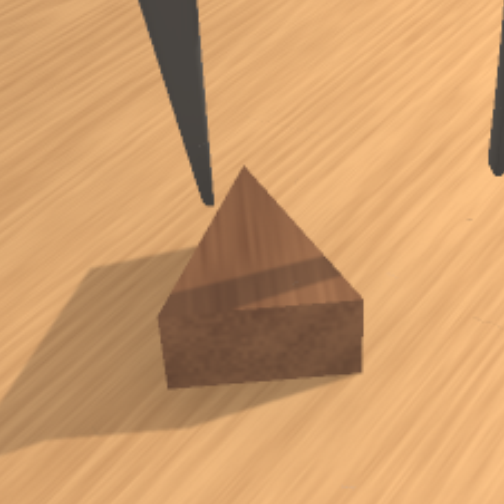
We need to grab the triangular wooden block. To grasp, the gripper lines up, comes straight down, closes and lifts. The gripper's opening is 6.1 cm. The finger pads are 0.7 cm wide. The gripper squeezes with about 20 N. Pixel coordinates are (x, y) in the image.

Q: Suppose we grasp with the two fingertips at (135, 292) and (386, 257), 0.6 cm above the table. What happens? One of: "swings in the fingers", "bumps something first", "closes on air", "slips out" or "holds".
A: holds
